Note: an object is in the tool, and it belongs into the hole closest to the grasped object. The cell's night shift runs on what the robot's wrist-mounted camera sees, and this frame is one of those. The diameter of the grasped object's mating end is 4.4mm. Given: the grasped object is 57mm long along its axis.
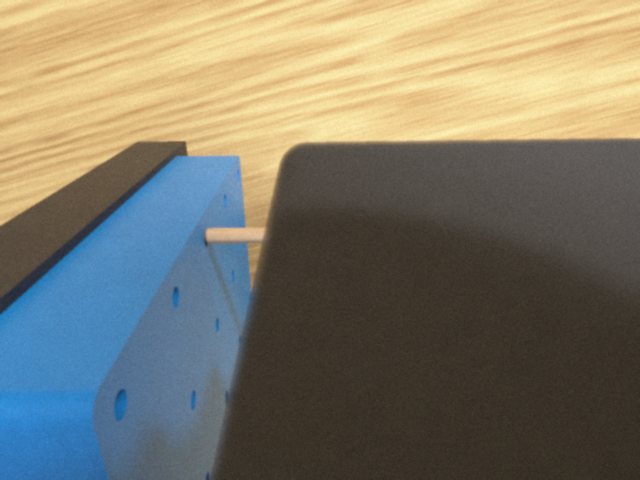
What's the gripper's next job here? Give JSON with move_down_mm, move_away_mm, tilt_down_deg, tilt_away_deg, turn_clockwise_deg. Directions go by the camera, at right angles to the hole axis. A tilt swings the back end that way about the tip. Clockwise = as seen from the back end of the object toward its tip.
{"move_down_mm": 0.7, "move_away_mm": 1.0, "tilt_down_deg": 0, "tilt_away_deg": 0, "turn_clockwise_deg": 0}
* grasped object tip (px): [205, 236]
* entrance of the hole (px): [206, 238]
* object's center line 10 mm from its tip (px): [241, 235]
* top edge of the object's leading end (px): [205, 230]
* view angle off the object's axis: 76°
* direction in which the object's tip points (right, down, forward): [-1.00, 0.02, -0.02]
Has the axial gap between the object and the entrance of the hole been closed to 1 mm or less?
yes
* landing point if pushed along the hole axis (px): [205, 236]
